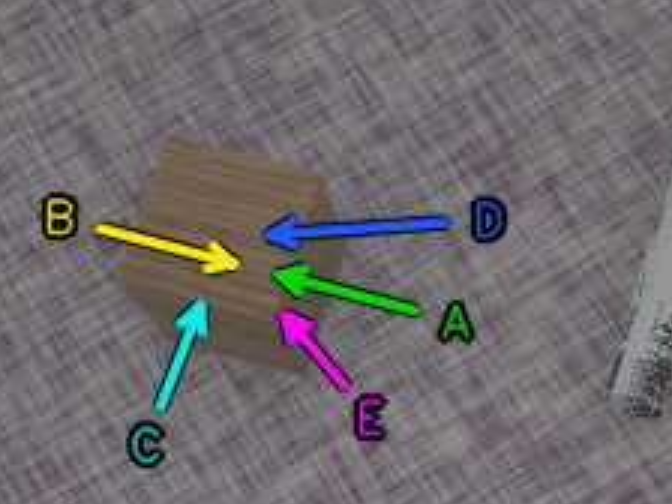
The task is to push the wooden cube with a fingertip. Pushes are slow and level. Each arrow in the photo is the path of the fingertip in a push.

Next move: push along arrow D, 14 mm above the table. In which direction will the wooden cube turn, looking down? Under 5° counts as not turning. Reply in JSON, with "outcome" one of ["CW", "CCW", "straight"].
{"outcome": "CCW"}

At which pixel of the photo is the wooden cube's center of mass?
(240, 262)

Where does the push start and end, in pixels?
From (445, 222) to (270, 234)
